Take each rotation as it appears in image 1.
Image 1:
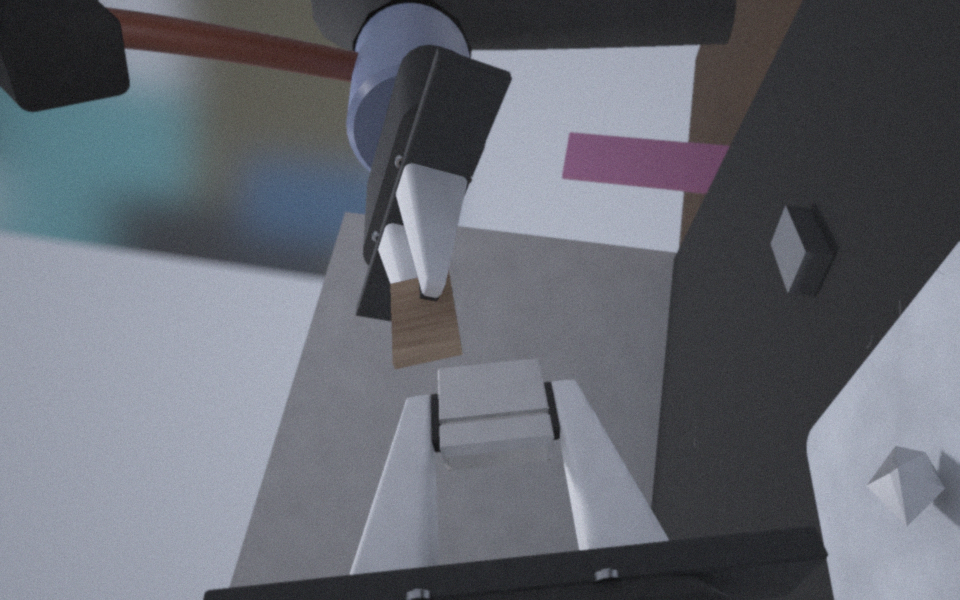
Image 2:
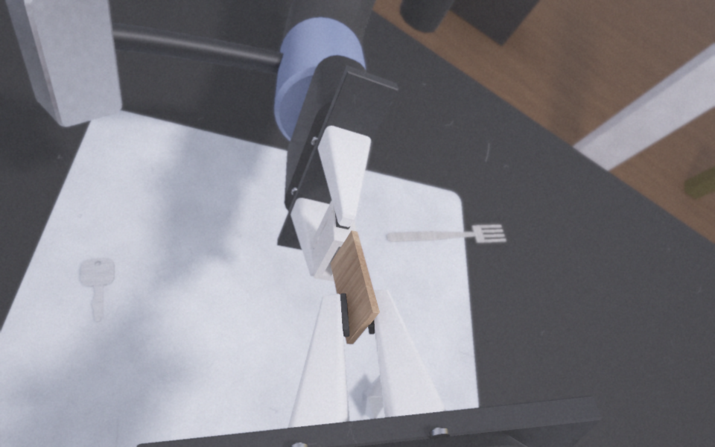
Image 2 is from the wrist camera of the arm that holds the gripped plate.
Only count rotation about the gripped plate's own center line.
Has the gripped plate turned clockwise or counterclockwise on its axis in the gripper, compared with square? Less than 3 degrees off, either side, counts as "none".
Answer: counterclockwise
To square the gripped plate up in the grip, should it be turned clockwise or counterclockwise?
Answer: clockwise
